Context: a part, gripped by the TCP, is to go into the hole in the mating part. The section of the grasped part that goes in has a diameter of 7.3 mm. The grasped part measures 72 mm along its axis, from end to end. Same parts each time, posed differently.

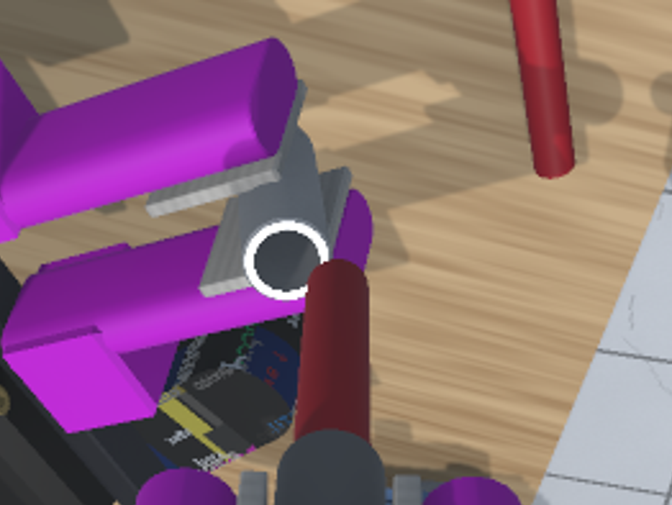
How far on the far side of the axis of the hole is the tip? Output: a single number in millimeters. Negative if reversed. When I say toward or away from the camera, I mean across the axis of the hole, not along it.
-1
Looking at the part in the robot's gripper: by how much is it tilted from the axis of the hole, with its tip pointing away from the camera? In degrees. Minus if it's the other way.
7
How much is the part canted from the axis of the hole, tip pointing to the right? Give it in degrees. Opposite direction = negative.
4

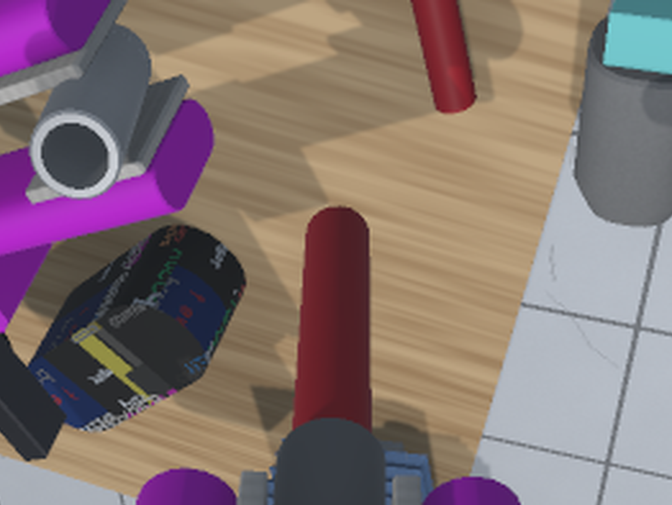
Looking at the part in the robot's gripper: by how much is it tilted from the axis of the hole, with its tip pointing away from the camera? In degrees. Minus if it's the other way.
0
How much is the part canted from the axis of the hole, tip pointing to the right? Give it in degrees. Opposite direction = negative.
0

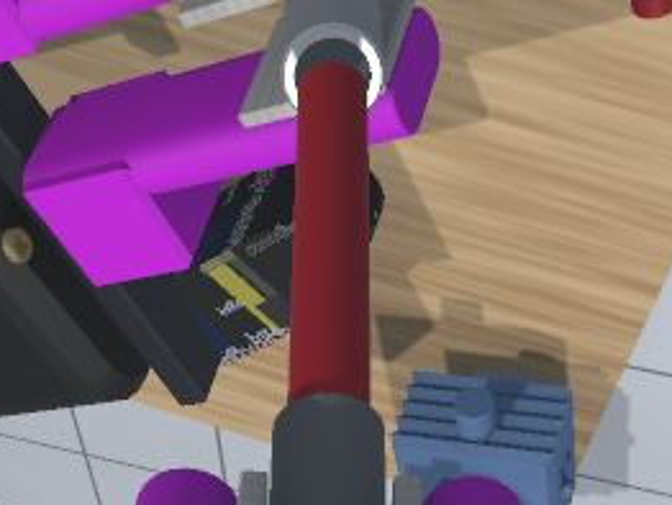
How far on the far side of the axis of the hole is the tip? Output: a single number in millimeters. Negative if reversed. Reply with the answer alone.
0
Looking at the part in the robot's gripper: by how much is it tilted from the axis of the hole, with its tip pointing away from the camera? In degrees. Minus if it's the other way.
-13
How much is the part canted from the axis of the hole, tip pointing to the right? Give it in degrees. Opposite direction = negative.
1

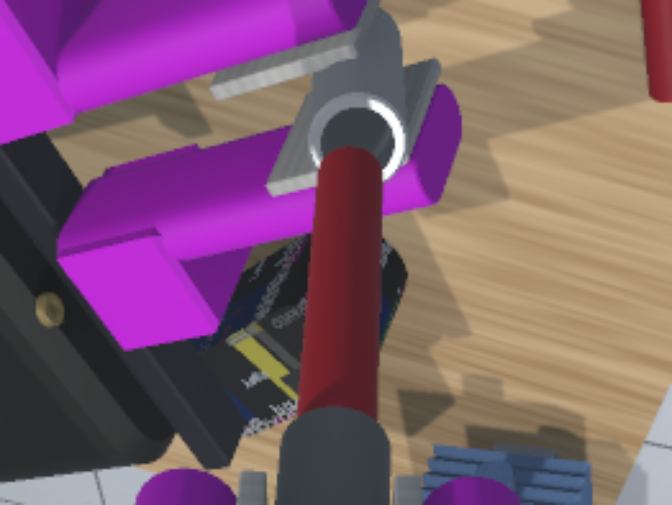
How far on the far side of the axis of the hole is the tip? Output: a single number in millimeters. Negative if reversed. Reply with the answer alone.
2
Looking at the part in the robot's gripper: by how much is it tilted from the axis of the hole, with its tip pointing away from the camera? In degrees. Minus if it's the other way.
-7
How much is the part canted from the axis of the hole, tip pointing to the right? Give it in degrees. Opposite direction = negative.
1

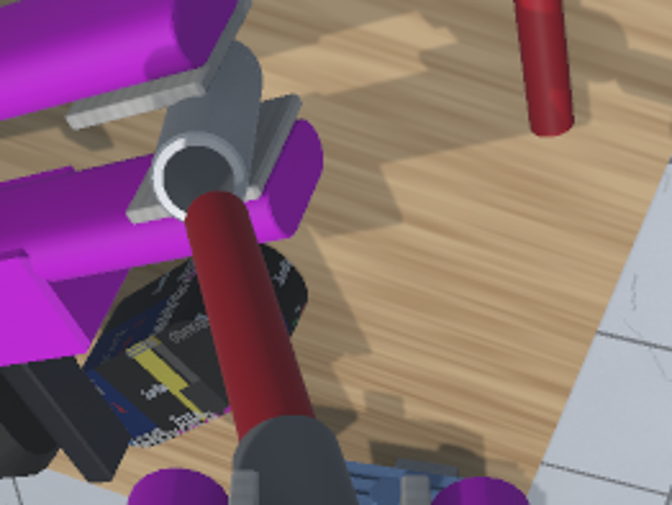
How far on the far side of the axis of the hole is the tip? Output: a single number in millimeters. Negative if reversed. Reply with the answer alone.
2
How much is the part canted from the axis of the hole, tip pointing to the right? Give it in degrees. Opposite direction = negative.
-12

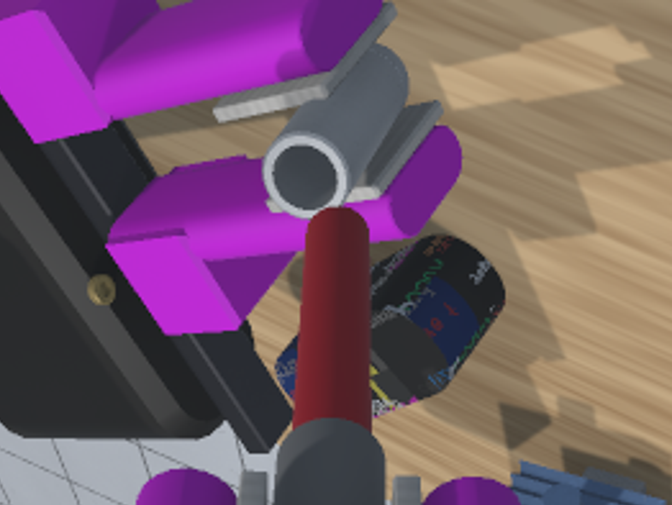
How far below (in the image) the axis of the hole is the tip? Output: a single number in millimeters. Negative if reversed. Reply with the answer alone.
0
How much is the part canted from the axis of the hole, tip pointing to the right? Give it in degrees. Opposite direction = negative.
-15

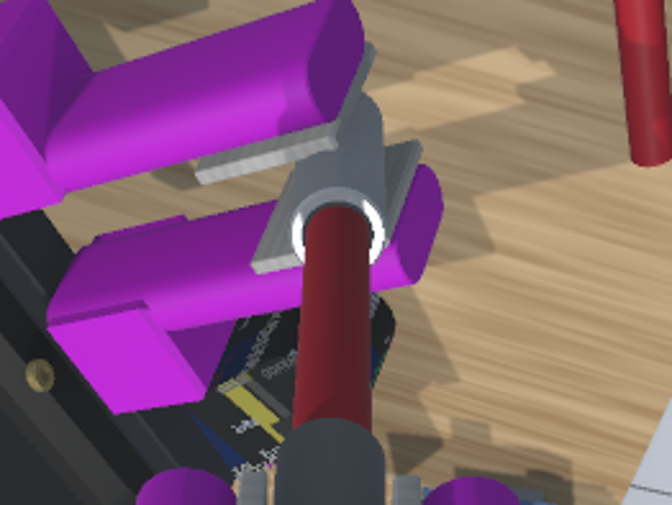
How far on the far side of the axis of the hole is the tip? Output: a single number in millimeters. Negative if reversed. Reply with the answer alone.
0
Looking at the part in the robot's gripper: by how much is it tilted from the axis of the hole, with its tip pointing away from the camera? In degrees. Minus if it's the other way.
0
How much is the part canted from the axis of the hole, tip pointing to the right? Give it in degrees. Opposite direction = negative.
0

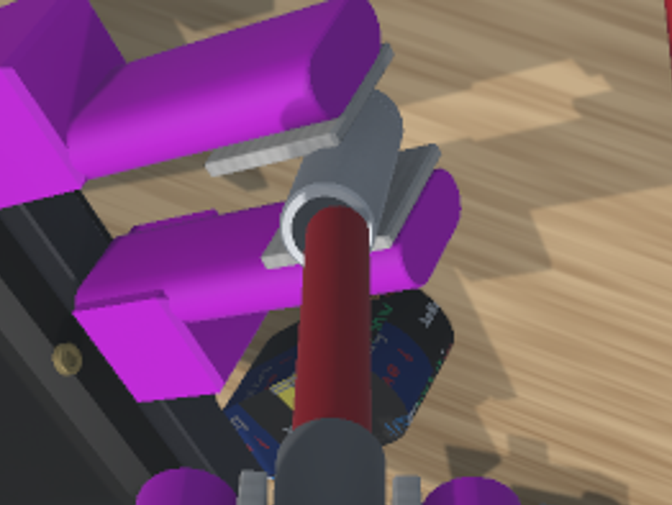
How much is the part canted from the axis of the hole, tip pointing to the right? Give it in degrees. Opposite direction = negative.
-7
